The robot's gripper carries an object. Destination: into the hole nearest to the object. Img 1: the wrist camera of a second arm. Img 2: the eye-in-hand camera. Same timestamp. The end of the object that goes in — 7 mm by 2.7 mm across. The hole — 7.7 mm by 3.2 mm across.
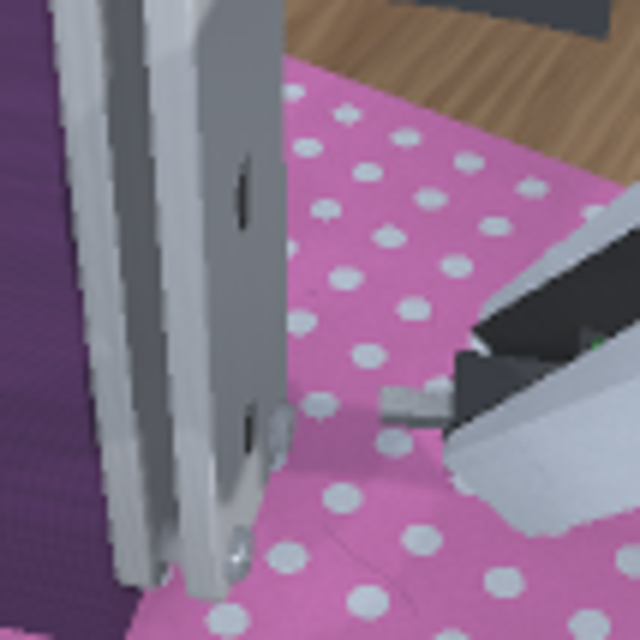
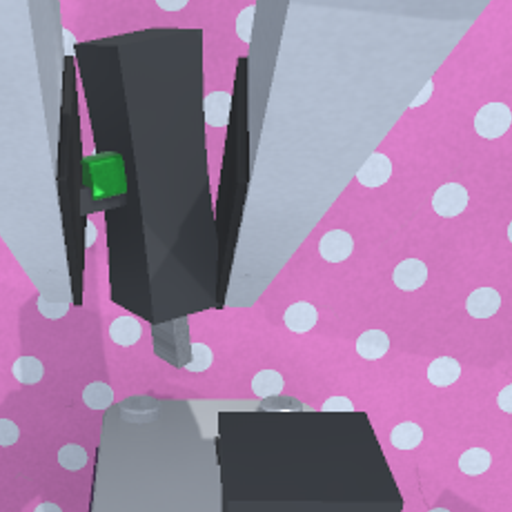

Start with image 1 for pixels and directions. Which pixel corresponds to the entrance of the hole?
[248, 432]
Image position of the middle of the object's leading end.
[379, 407]
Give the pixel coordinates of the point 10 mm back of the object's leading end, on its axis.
[468, 414]
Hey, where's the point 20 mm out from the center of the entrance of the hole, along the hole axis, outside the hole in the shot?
[427, 462]
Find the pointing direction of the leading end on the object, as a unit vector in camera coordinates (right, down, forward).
[-0.99, -0.07, 0.13]
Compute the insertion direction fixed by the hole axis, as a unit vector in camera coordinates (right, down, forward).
[-0.96, -0.14, 0.23]
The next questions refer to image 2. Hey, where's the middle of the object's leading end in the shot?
[175, 359]
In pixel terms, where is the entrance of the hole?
[230, 450]
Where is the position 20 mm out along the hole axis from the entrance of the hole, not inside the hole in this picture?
[234, 310]
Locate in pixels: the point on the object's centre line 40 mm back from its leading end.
[136, 41]
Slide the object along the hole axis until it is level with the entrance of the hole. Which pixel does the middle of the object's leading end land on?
[174, 449]
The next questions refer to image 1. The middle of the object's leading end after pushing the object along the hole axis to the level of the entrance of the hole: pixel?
[265, 388]
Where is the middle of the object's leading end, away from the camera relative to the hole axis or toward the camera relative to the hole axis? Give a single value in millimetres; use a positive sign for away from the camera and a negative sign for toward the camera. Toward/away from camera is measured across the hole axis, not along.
+5.4
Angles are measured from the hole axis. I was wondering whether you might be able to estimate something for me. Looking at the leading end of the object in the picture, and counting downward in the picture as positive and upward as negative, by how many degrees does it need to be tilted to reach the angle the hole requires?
-5°
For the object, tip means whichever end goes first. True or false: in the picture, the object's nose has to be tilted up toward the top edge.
True
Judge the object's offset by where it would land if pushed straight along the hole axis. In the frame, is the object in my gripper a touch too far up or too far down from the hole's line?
up
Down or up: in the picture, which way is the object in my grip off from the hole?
up
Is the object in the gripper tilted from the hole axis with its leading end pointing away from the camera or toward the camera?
toward
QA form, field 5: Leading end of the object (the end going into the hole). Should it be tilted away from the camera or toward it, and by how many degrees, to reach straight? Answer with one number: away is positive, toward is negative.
5°
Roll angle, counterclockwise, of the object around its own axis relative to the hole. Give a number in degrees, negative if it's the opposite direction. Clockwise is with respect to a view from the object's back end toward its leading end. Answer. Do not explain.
+27
